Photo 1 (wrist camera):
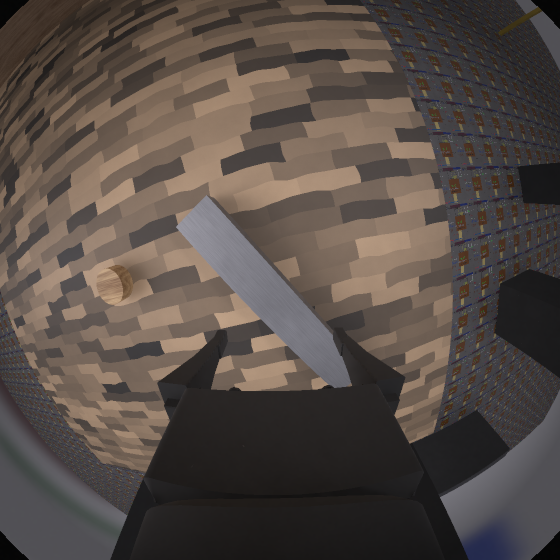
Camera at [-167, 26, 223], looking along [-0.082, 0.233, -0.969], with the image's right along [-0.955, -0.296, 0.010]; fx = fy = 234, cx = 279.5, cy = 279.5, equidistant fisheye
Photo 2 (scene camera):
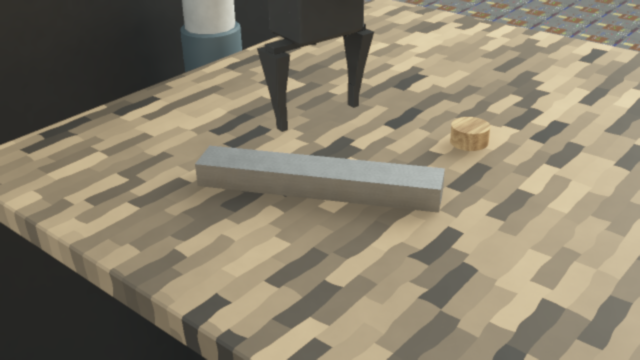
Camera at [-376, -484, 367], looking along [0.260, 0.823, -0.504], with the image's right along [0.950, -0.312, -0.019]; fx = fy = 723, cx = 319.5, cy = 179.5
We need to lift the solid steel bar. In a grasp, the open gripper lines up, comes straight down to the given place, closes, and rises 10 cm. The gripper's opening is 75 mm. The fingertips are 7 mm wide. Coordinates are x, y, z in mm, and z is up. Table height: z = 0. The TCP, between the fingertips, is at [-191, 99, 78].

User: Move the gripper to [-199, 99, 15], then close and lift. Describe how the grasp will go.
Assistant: It slips out of the fingers as they lift.

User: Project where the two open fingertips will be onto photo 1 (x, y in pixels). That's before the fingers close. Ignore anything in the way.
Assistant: [247, 307] and [325, 305]

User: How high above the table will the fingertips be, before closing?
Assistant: 15 mm
